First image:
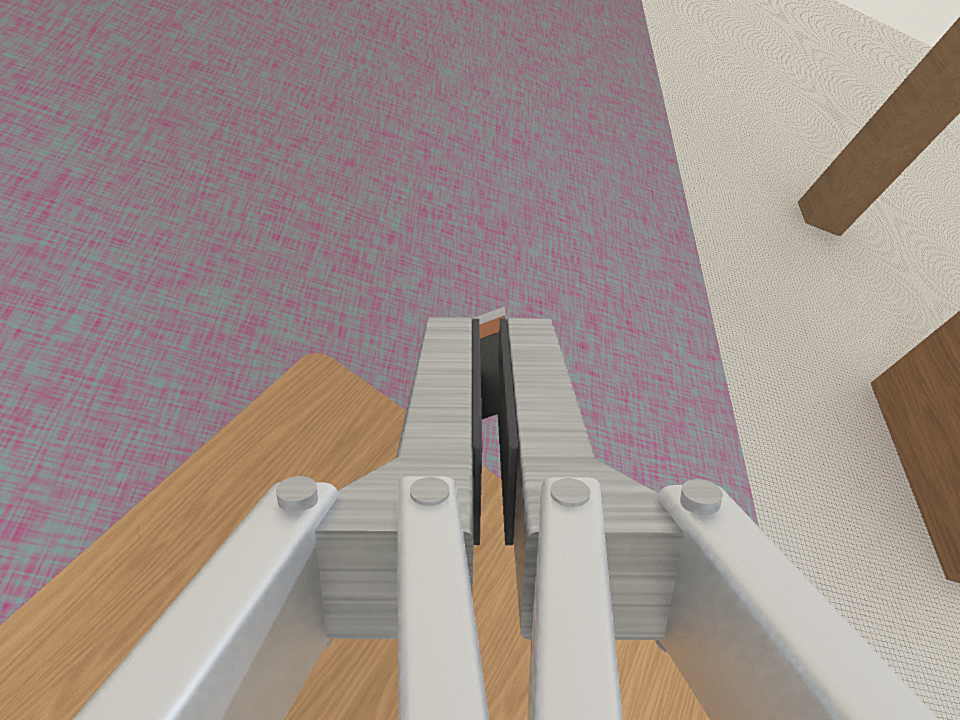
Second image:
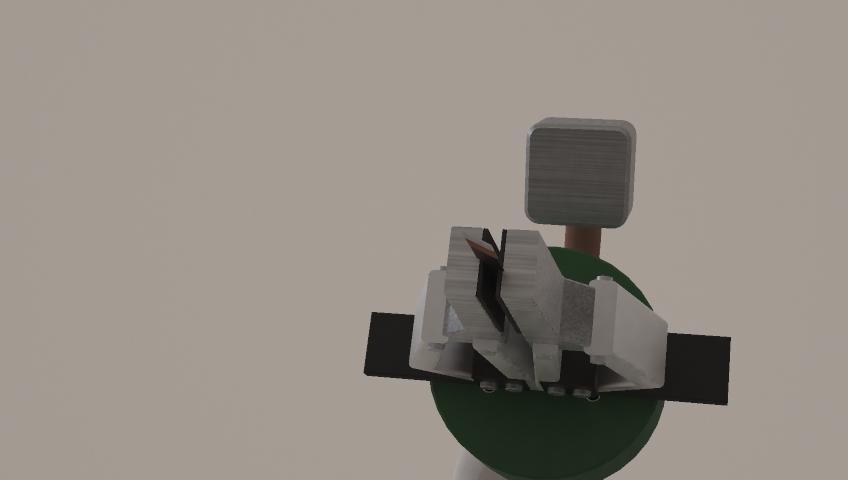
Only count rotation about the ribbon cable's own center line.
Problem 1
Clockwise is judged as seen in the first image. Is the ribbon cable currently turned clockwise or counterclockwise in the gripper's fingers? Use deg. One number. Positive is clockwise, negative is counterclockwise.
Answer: -23.3
